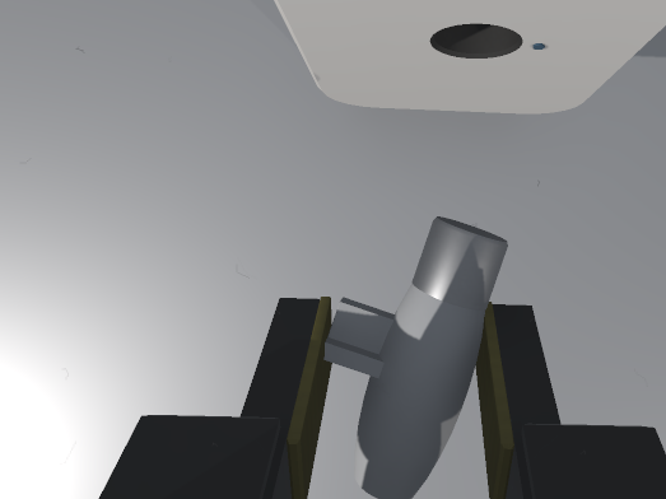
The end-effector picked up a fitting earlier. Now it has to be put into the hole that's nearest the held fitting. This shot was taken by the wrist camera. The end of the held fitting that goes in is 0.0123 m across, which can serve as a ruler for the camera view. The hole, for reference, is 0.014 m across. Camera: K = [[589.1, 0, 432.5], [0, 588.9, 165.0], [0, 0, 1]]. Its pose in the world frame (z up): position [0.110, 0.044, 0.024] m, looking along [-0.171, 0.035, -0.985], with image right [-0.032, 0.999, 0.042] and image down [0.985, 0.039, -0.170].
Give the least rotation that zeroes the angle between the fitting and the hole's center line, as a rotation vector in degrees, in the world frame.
[0, -11, 17]
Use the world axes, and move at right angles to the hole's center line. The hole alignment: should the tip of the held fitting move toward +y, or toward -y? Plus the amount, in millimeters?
0 mm
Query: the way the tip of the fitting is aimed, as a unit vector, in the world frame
[-0.94, 0.29, 0.18]
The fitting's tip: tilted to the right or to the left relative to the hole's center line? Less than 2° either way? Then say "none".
right
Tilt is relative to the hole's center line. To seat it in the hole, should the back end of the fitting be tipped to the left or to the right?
right
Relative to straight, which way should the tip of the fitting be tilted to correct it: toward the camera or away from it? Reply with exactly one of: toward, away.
away
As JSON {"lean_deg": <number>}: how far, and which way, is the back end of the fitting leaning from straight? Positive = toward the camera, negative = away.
{"lean_deg": -9}
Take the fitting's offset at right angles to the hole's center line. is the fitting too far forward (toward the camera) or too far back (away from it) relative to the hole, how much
too far forward, 1 mm
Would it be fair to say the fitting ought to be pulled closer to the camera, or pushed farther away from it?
pushed
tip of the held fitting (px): [471, 228]
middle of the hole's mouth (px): [476, 42]
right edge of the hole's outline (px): [518, 42]
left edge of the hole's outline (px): [434, 42]
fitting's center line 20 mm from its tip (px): [429, 350]
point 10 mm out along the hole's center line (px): [474, 100]
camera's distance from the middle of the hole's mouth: 10.0 cm
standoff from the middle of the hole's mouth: 31 mm
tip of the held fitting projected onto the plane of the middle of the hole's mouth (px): [475, 40]
